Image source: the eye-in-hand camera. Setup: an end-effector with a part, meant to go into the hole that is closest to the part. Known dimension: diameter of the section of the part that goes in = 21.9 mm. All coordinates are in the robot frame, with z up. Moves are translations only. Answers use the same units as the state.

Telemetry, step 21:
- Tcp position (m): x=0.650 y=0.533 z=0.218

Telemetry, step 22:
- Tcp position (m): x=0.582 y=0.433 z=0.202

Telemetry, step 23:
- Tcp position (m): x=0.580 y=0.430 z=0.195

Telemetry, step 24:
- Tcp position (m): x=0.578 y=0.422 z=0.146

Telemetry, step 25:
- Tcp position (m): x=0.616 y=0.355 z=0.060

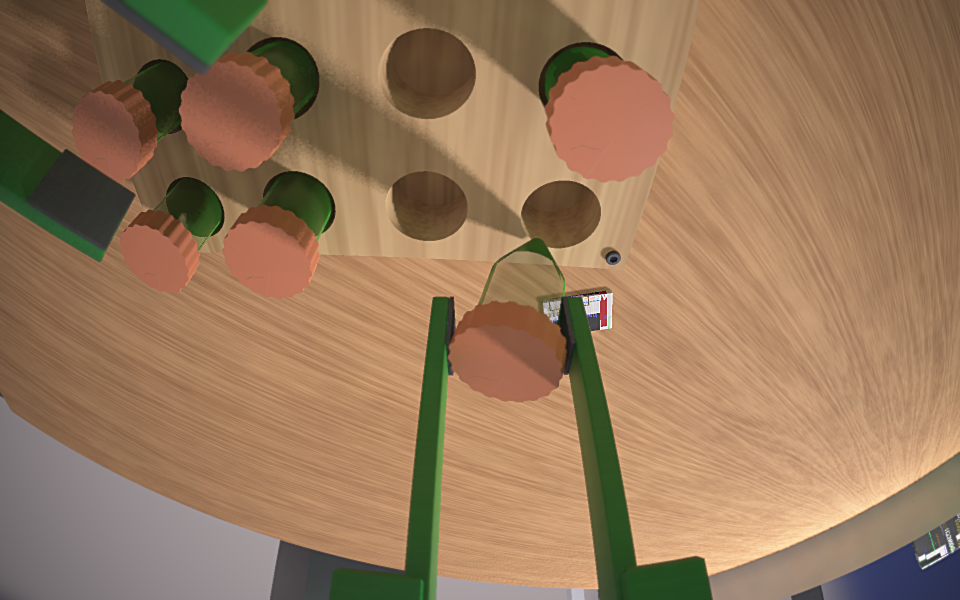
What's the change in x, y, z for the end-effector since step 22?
x=0.034 y=-0.078 z=-0.142

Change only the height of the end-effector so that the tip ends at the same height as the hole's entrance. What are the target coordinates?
x=0.616 y=0.355 z=0.057

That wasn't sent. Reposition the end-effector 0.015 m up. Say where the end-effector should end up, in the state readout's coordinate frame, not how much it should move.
x=0.616 y=0.355 z=0.075
